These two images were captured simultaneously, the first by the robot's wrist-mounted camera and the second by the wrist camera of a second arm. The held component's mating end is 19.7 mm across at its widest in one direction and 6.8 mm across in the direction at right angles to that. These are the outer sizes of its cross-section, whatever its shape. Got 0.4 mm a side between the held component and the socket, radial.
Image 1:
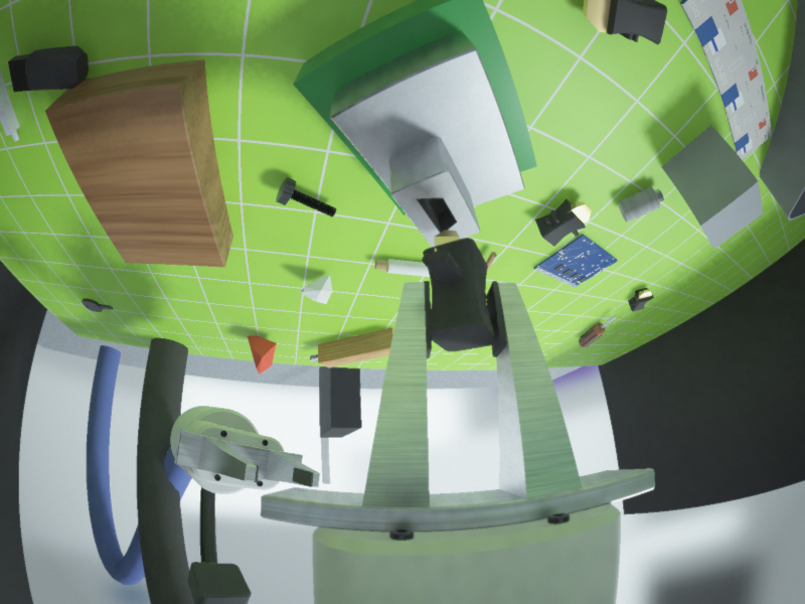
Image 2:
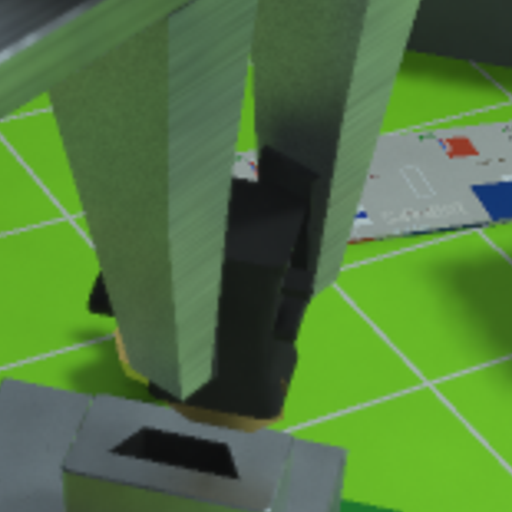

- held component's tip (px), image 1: (454, 236)
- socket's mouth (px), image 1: (439, 214)
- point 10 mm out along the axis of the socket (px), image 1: (444, 237)
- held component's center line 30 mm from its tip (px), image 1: (462, 321)
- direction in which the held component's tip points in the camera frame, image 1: [0.00, -0.89, 0.46]
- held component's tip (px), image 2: (223, 419)
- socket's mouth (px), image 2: (179, 450)
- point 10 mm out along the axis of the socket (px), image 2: (181, 397)
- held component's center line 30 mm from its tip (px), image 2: (225, 250)
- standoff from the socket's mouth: 6 mm
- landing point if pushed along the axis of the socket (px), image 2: (221, 451)
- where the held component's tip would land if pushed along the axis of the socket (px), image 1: (451, 223)

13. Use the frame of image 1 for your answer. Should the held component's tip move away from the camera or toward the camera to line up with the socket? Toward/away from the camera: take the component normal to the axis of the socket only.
toward

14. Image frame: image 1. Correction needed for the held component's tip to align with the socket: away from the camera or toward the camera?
toward

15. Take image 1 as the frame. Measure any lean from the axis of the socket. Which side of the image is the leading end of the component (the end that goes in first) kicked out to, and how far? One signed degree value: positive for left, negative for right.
-5°

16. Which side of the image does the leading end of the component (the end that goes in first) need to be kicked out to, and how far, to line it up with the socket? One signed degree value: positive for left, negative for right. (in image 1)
5°

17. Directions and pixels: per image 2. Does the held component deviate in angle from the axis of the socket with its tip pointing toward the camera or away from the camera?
away

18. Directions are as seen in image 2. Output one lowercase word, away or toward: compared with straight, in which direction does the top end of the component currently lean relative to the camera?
toward
